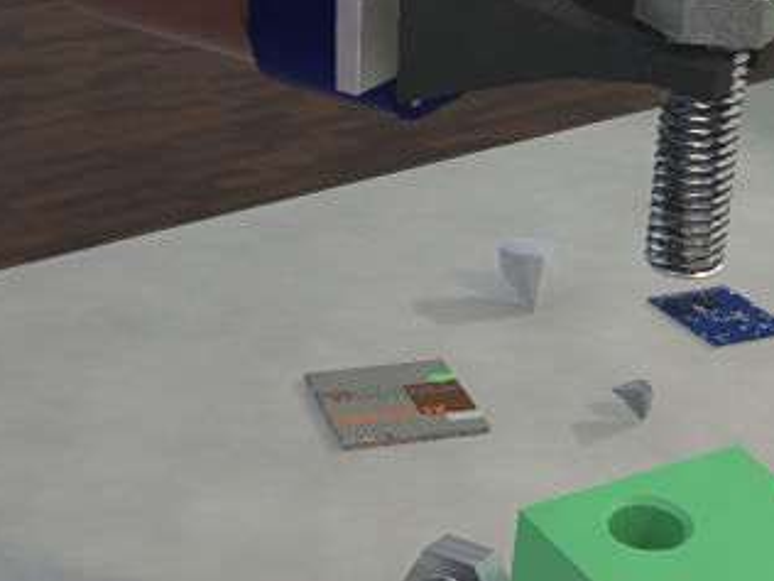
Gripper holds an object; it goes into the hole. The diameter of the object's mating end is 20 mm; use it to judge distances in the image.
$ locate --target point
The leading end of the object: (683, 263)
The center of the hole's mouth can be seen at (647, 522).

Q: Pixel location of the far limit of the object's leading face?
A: (685, 248)
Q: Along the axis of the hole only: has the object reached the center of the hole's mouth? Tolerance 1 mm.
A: No
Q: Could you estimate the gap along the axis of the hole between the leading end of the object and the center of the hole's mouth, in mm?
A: 78 mm
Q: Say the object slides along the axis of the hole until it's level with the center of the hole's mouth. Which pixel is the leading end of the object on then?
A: (641, 516)
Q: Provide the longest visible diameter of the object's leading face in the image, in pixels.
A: 73 px
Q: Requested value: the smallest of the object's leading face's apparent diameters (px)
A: 31 px
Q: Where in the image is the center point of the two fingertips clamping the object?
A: (746, 65)
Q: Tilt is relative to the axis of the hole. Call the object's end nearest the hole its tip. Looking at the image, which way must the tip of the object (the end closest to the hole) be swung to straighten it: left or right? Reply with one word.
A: left
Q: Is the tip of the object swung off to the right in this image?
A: Yes.
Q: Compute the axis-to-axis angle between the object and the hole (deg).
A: 2.9 degrees
